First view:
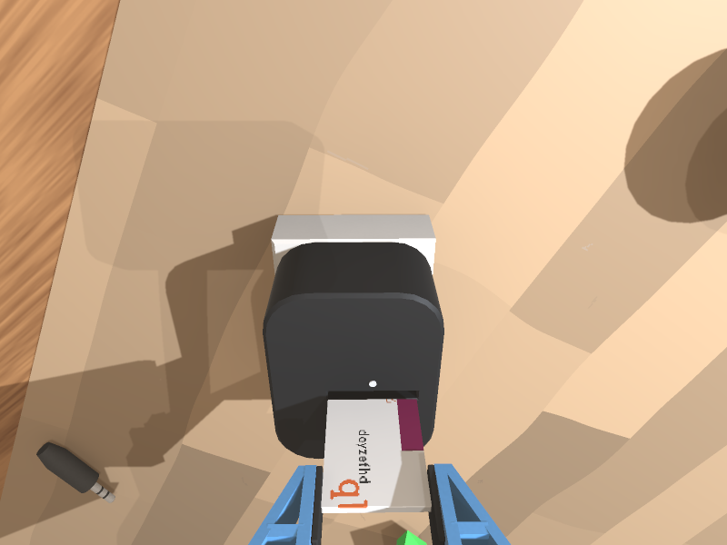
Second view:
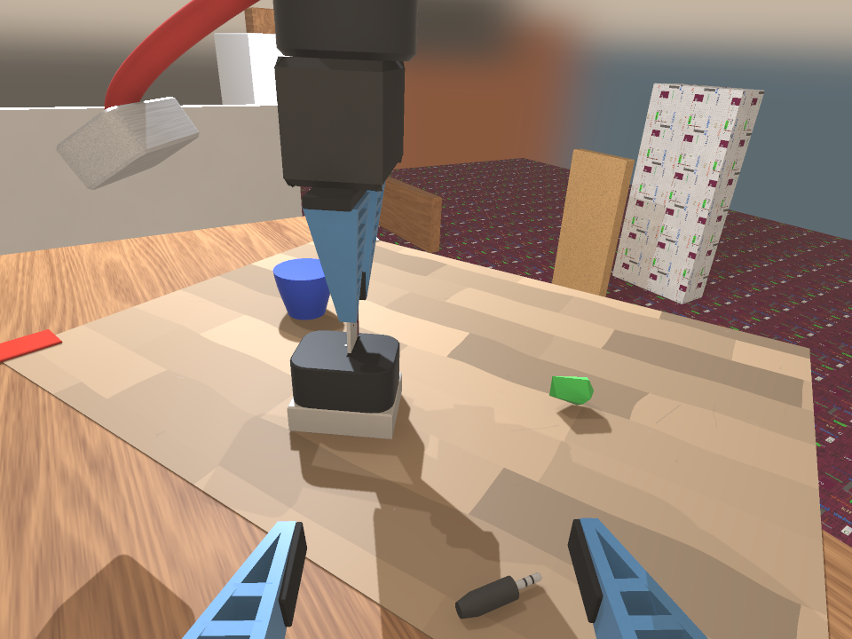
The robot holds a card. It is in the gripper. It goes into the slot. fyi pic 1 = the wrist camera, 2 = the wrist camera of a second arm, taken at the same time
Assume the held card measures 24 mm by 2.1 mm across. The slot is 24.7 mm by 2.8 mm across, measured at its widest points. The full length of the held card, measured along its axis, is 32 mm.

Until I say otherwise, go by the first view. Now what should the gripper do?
It's lined up and straight, so guide it straight in.
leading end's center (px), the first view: (372, 401)
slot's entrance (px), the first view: (372, 395)
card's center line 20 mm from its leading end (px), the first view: (374, 463)
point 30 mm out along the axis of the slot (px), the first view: (376, 493)
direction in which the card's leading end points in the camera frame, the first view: [-0.01, -0.52, 0.85]
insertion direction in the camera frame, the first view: [-0.01, -0.52, 0.85]
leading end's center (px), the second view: (353, 343)
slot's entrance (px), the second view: (353, 346)
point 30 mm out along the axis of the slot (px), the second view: (352, 301)
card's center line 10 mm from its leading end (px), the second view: (353, 328)
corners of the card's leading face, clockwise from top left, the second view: (355, 333), (359, 333), (351, 353), (347, 353)
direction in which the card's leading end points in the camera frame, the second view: [-0.04, 0.89, 0.45]
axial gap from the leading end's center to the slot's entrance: 2.3 mm
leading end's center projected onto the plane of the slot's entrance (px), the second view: (353, 346)
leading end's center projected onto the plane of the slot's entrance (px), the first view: (372, 395)
